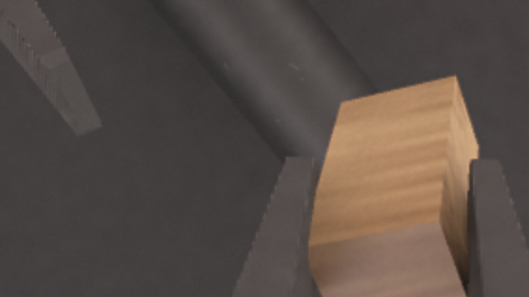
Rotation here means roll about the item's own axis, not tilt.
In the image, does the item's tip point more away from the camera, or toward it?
Away

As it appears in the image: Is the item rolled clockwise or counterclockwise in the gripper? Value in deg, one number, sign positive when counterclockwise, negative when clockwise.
18
